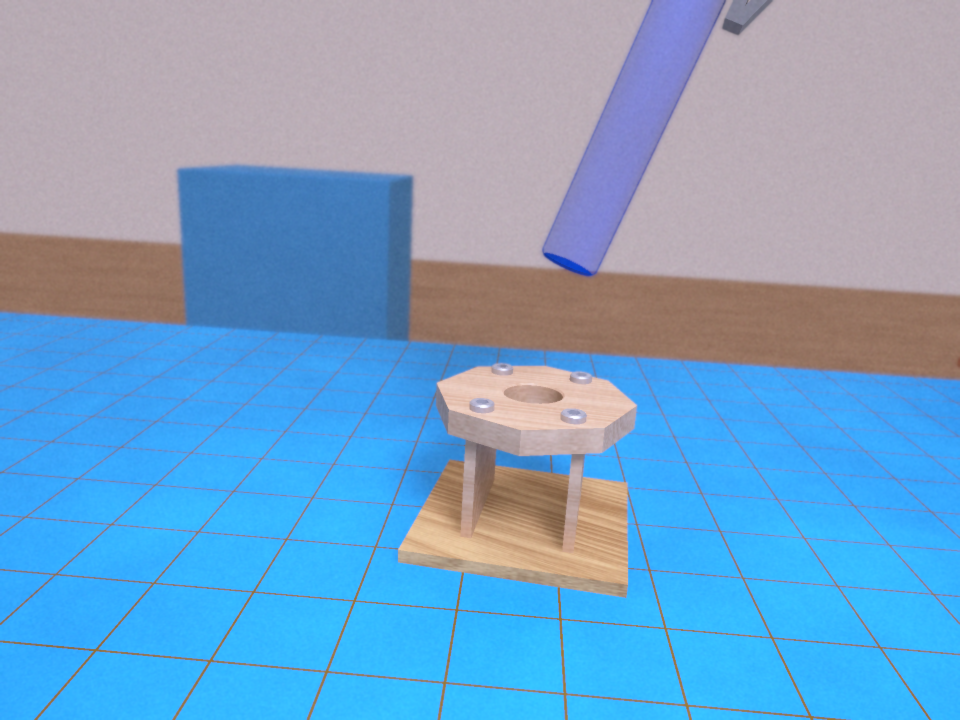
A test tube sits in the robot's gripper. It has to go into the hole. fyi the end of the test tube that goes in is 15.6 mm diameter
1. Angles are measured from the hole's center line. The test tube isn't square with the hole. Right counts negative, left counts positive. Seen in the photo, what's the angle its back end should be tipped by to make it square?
19°
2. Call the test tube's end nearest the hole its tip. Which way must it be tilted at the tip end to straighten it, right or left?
right
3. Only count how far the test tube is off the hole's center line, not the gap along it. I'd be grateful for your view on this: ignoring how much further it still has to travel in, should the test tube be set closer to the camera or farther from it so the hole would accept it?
farther
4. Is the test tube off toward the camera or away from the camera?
toward the camera
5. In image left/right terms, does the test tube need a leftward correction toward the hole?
Yes
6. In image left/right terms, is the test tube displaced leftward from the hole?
No
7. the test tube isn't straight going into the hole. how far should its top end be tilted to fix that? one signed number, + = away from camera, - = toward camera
+3°
